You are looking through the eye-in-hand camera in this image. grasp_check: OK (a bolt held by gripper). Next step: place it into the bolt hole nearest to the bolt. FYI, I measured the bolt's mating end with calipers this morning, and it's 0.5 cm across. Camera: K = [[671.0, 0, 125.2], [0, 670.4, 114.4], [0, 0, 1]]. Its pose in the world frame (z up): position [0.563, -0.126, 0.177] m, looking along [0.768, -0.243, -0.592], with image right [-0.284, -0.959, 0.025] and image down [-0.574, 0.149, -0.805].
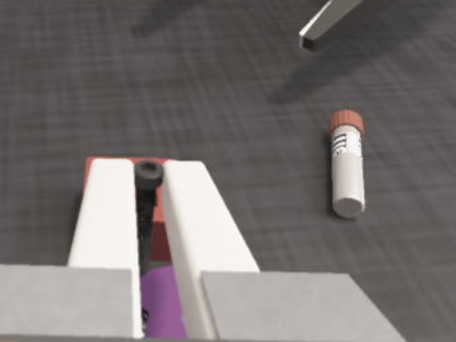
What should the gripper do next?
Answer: Swing the bolt's top 5° toward the viewer, pivoting on its bottom. Shift the bolt 6 mm toward the viewer. Then guide it straight in.

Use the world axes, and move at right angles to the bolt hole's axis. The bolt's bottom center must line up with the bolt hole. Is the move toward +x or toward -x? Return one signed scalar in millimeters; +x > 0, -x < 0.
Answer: -5

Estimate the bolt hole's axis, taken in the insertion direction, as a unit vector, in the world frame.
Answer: [0.00, 0.00, -1.00]

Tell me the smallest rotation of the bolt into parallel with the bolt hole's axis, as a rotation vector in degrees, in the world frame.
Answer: [-3, -4, 0]

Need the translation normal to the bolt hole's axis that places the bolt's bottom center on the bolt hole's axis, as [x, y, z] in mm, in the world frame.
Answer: [-5.4, 1.5, 0.0]

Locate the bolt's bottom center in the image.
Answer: (139, 270)

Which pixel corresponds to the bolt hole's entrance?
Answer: (138, 315)

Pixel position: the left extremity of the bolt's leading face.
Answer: (130, 270)

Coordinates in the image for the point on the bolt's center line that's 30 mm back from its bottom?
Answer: (147, 183)

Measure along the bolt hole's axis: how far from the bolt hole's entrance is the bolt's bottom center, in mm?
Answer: 12 mm

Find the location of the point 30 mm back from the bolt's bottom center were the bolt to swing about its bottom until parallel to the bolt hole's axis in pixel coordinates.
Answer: (143, 189)

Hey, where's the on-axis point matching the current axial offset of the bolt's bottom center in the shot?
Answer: (139, 287)

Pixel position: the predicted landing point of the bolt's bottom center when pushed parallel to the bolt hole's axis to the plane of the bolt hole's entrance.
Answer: (137, 299)

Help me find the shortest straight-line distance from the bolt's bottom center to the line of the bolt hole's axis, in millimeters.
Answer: 6 mm

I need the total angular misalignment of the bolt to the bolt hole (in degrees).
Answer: 5°
